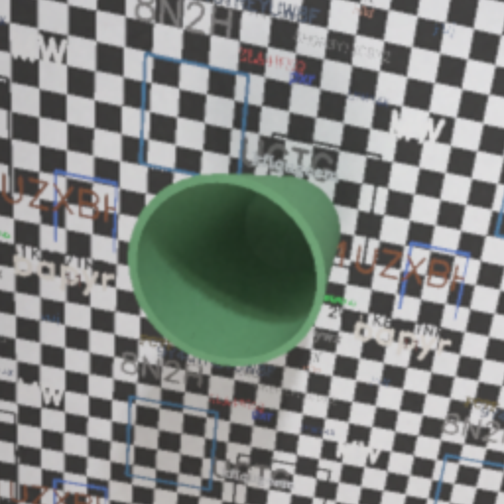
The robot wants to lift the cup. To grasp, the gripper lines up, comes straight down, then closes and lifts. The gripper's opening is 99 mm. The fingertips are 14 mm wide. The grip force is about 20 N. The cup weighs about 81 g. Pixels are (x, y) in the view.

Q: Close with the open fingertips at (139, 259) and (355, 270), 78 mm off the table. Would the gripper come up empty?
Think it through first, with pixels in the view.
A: Way in: clear.
The fingers overlap it by 32 mm from their tips.
Width at the pads: 79 mm
Once gripped, the pads press on it head-on.
Weight: about 81 g
Center of mass: (265, 246), 3 mm horizontally from the middle of where it's gripped
The pads can hold that.
Answer: No
